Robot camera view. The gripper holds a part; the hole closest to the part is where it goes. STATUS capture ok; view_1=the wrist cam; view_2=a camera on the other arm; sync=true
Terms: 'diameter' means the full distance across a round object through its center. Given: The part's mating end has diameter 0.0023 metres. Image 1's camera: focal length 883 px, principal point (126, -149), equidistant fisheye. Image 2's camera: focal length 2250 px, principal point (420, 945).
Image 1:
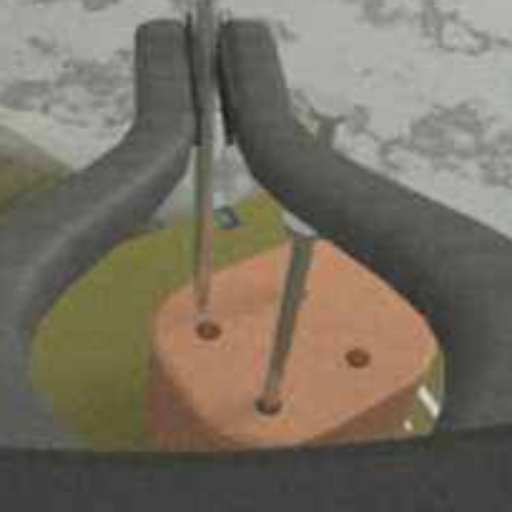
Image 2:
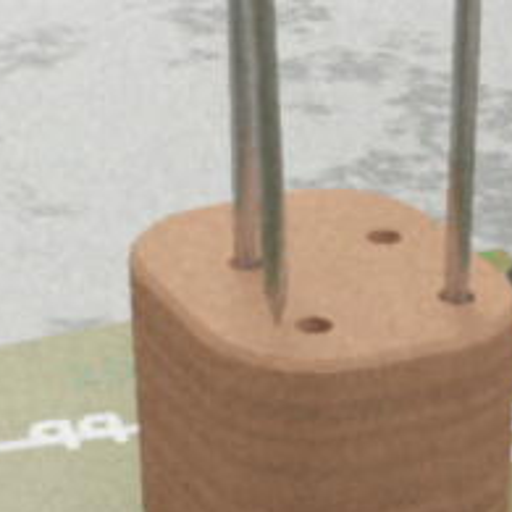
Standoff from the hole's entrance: 0.02 cm
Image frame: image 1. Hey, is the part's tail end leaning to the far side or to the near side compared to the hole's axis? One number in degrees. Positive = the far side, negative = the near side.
1.5
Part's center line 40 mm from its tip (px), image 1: (206, 55)
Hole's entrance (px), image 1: (208, 330)
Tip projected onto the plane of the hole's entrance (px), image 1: (201, 313)
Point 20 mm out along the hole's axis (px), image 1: (222, 221)
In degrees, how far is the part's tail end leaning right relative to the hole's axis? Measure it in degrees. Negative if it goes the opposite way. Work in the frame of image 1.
-3.4
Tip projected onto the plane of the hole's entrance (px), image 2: (278, 328)
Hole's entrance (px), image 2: (313, 325)
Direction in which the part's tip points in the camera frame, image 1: [0.03, 0.95, 0.31]
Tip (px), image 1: (201, 312)
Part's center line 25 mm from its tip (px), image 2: (261, 29)
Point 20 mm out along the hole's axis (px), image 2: (313, 87)
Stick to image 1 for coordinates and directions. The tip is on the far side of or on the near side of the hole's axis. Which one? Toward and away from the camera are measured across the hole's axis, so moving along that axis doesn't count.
Far side
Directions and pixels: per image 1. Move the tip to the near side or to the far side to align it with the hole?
Near side
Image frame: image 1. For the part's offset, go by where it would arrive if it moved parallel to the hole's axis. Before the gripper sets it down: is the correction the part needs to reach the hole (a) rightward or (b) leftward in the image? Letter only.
a
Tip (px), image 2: (278, 326)
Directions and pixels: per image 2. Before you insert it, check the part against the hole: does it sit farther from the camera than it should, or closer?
Closer
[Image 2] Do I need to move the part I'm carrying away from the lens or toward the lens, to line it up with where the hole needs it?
I need to move it away from the lens.
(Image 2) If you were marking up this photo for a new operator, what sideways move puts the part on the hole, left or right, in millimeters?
Right, 3.0 mm
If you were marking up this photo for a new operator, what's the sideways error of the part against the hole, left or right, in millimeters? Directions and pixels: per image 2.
Left, 3.0 mm
